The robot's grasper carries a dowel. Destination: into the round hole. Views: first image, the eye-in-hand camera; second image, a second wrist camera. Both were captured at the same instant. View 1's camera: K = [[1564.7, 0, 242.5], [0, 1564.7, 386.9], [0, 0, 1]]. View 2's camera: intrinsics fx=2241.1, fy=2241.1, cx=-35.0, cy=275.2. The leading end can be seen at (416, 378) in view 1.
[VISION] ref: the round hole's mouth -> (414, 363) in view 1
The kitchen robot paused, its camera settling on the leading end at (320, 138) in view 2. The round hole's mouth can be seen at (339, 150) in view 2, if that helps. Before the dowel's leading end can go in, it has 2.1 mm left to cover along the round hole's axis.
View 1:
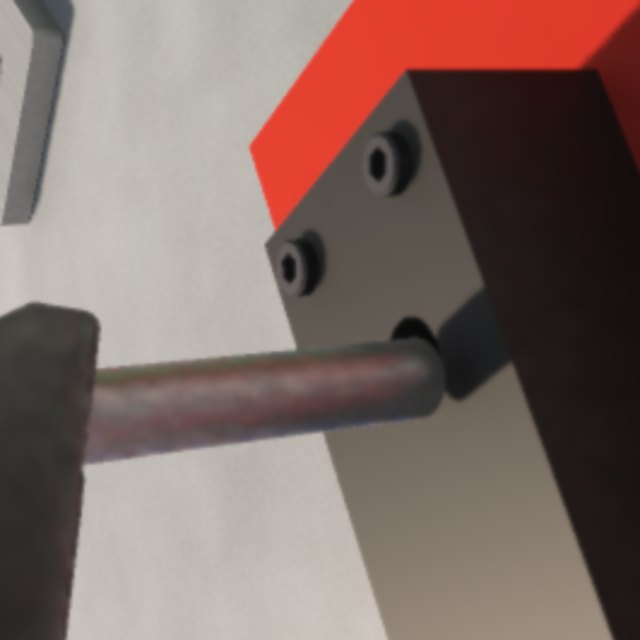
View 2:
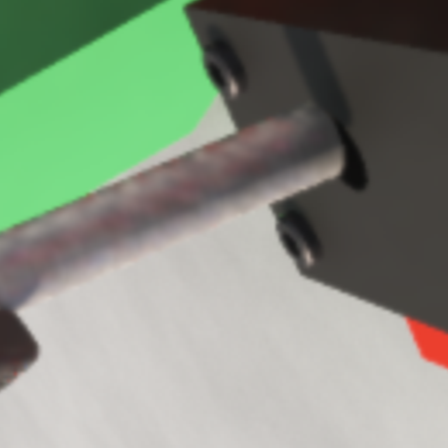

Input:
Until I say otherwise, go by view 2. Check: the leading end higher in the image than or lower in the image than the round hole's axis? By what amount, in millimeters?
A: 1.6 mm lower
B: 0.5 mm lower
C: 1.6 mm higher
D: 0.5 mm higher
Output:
C

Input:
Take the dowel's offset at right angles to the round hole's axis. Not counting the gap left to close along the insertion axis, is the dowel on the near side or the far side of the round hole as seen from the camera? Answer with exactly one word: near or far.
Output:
near

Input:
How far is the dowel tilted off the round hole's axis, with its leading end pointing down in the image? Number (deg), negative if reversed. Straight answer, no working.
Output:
6.8

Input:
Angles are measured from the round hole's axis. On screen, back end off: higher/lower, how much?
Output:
Higher, 6.8°

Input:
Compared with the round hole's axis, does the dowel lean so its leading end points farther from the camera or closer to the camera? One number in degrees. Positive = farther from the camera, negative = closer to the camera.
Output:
6.7
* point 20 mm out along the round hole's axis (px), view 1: (195, 386)
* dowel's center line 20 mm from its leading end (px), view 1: (214, 402)
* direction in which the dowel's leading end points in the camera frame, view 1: [0.79, -0.09, 0.60]
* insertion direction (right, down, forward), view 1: [0.88, -0.09, 0.46]
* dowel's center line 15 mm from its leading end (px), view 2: (165, 205)
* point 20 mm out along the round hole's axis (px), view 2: (140, 268)
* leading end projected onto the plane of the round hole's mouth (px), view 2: (341, 126)
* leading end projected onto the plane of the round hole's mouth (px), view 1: (438, 376)

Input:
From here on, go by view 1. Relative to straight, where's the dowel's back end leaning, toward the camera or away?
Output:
It's leaning toward the camera.

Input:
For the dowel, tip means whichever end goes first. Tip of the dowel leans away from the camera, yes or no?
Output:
Yes
